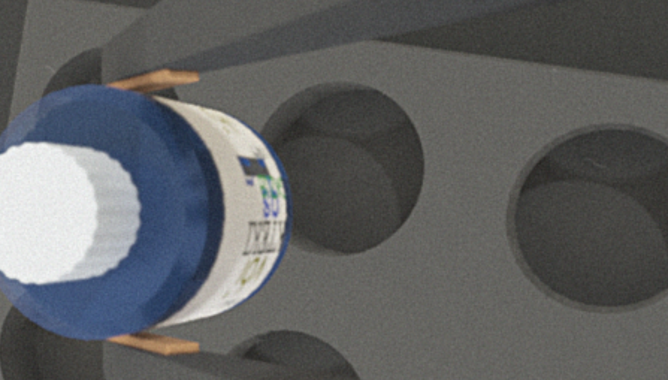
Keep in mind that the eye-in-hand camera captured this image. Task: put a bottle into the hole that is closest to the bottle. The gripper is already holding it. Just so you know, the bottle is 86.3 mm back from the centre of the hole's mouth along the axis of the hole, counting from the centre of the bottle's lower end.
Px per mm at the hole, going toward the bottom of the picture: 4.7
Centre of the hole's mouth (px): (335, 169)
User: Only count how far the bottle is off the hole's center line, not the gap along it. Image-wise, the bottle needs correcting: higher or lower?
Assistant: Higher
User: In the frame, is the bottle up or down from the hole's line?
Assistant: It's down from the line in the frame.
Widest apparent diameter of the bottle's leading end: 177 px
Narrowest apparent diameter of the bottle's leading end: 166 px
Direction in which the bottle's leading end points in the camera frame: [0.41, -0.07, 0.91]
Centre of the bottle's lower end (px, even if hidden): (197, 213)
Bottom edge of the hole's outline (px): (334, 256)
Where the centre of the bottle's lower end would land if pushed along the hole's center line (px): (333, 212)
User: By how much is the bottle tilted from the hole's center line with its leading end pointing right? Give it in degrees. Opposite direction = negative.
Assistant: 0
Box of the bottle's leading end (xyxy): [116, 124, 282, 301]
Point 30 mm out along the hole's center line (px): (298, 164)
